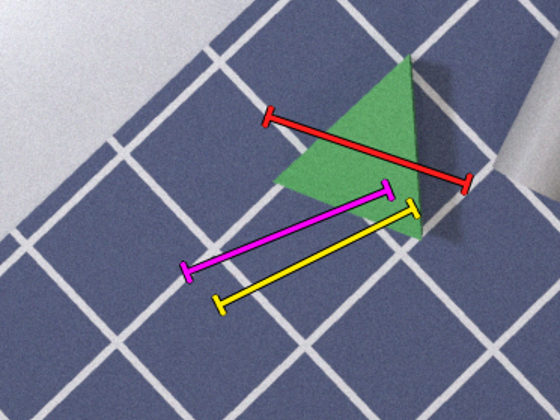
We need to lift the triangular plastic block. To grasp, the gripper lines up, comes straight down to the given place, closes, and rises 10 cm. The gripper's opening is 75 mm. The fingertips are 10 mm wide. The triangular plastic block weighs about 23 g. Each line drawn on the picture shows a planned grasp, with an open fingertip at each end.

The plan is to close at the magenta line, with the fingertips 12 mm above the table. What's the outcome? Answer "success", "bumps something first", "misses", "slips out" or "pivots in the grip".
bumps something first
